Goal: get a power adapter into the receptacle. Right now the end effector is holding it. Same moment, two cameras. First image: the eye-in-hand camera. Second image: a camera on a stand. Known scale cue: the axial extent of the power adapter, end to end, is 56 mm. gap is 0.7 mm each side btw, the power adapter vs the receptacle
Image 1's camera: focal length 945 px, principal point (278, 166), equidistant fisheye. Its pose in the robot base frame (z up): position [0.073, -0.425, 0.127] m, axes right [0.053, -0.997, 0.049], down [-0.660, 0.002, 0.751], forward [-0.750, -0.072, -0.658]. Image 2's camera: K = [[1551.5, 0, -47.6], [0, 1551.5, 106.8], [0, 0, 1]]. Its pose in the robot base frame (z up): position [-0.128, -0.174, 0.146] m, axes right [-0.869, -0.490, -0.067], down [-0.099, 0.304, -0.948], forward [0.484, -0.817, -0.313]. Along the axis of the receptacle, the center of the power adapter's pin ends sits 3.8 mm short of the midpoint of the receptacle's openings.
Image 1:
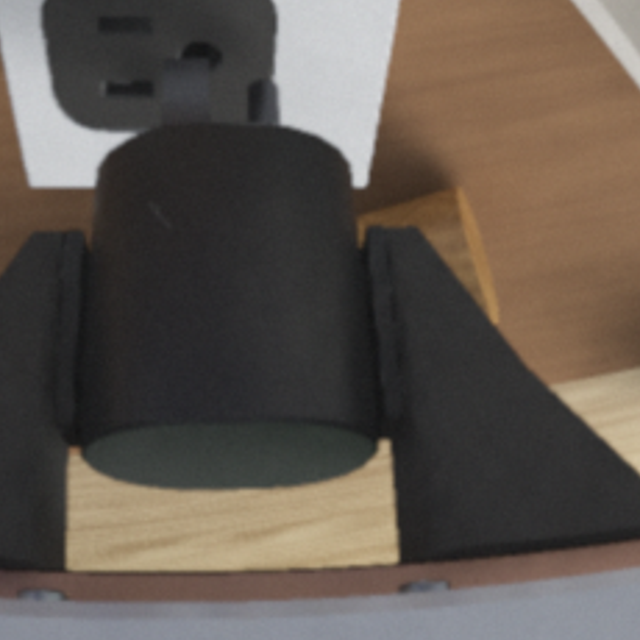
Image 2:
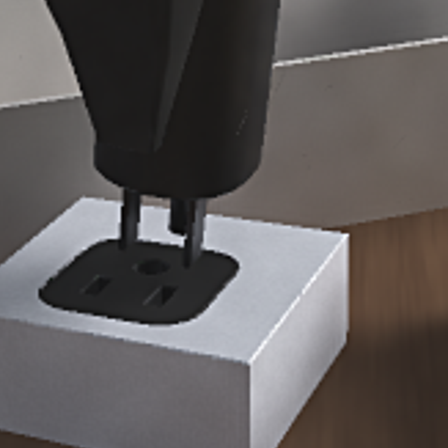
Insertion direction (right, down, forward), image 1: [-0.05, -0.75, 0.66]

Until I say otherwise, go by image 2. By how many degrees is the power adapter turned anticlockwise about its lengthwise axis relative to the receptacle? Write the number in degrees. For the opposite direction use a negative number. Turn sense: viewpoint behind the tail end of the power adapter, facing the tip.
1
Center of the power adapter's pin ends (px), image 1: (223, 87)

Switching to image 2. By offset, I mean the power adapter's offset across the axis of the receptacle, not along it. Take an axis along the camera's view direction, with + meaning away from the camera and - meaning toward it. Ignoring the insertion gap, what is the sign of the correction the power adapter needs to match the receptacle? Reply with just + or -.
-

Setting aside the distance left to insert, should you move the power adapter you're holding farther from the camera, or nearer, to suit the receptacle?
Nearer
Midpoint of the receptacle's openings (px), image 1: (160, 58)
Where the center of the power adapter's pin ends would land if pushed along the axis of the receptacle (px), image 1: (222, 70)
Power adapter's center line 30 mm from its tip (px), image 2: (183, 95)

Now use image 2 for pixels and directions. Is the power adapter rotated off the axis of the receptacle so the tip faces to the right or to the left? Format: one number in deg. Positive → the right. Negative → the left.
-6
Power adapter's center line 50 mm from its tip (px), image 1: (228, 416)
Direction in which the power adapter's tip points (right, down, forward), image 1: [-0.04, -0.82, 0.56]

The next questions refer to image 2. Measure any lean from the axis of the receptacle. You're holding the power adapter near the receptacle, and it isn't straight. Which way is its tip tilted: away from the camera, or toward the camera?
away

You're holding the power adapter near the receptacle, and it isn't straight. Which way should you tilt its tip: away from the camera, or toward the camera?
toward

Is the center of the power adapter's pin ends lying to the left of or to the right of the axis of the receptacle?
Right
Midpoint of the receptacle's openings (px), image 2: (139, 279)
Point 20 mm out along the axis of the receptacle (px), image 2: (136, 178)
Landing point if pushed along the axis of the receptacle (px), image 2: (169, 261)
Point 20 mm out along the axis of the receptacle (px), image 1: (154, 160)
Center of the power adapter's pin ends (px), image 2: (169, 243)

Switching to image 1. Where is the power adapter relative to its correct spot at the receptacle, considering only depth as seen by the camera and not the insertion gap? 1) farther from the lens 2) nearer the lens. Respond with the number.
1
